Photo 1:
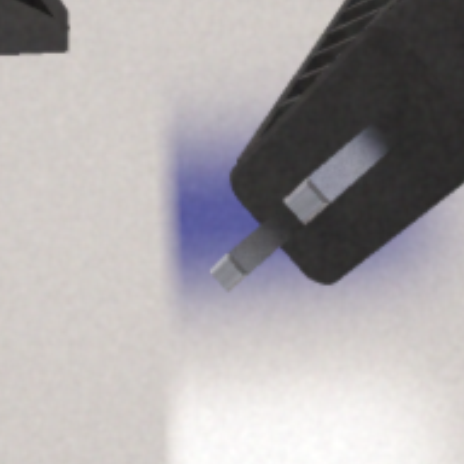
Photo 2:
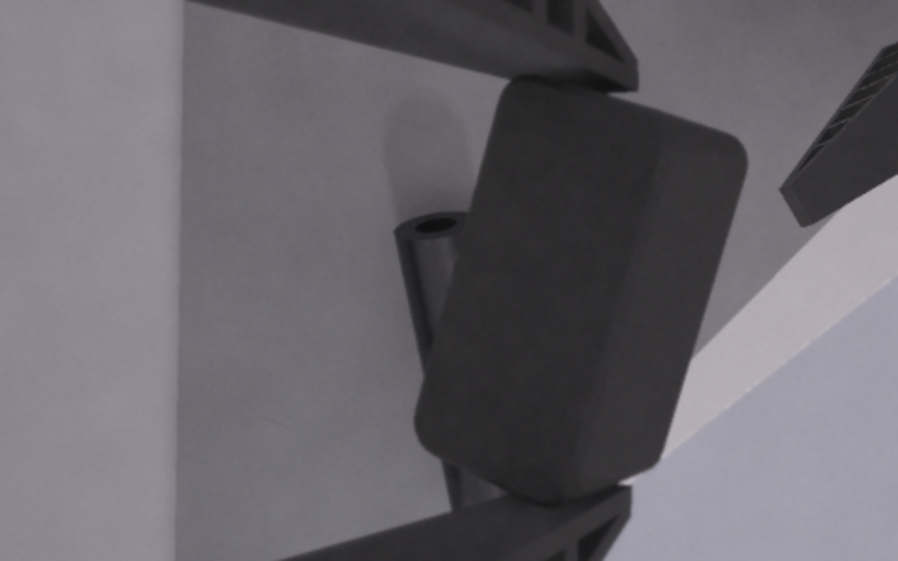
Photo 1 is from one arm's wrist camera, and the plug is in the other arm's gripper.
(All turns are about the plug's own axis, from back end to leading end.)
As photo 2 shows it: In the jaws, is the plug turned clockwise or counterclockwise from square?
Clockwise
